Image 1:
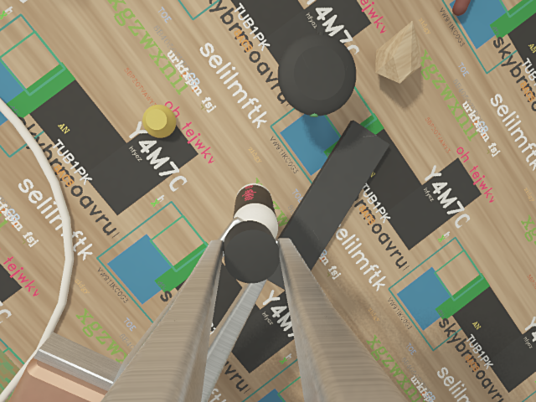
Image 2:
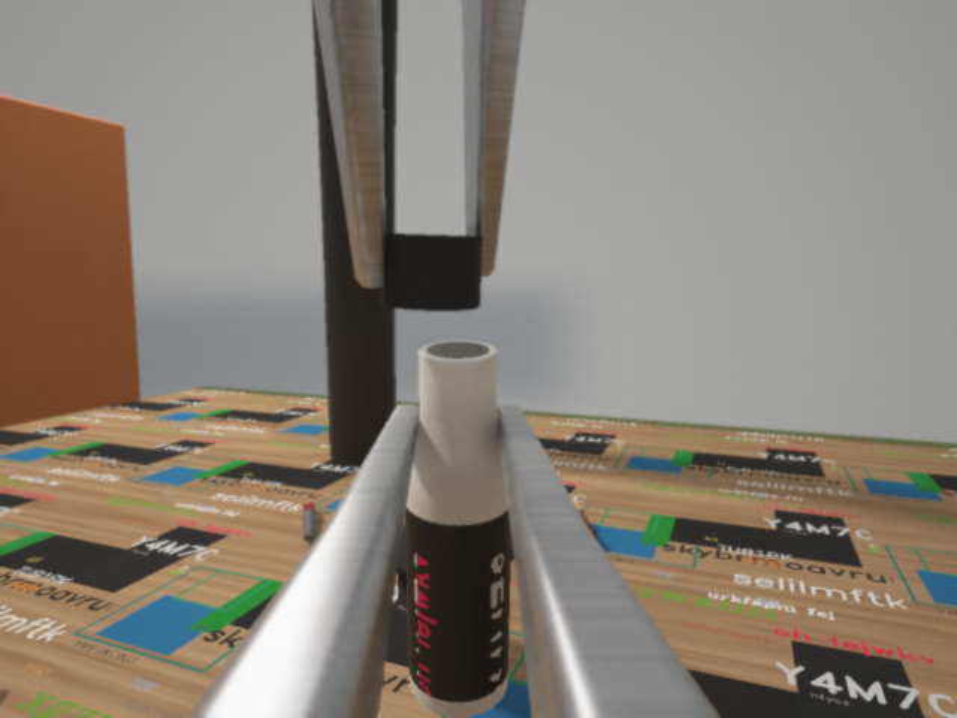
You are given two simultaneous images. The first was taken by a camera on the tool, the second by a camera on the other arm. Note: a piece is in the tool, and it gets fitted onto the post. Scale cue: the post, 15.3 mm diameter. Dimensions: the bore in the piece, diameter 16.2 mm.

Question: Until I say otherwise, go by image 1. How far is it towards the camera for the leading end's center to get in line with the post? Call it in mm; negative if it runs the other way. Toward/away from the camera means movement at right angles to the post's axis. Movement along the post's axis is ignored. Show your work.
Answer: Image 1: leading end at [249, 244], post at [256, 250]
Image 2: leading end at [430, 305], post at [458, 349]
Let g be the gap along the axis, d the offset away from image 1's camera, and s the offset to the right in image 1
s ≈ -2.7 mm
In image 1 it looks -2.3 mm out along the axis: 0.39 g + 0.92 d + 0.02 s = -2.3
In image 2 it looks 8.7 mm out along the axis: 0.96 g - 0.23 d + 0.14 s = 8.7
Solving: g = 8.1 mm, d = -5.9 mm
Answer: -5.9
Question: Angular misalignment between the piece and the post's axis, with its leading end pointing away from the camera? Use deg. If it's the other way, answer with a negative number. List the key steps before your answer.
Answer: If it were straight, the piece would be seen about 22° from end-on
It's seen about 18° from end-on
Its rear end leans 22 - 18 = 4° towards the camera, so its leading end points away from the camera
Answer: +4
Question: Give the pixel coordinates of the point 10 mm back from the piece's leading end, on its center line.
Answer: [251, 253]
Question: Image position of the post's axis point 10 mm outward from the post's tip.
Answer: [256, 260]
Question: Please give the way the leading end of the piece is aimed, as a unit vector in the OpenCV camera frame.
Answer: [-0.10, -0.18, 0.98]
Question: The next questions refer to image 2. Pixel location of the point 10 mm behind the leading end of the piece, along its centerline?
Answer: [432, 254]
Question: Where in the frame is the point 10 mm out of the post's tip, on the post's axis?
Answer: [458, 299]
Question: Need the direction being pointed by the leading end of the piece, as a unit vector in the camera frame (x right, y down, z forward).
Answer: [-0.03, 0.98, 0.17]
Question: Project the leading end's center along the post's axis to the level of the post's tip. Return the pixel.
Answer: [431, 345]
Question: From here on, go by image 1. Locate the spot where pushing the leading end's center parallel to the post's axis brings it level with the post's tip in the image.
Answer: [249, 237]
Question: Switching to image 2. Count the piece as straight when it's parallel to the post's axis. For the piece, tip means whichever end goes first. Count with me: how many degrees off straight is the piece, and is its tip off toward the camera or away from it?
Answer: 6 degrees, toward the camera.
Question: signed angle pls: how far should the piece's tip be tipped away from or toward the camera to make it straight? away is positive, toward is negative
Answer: +6°
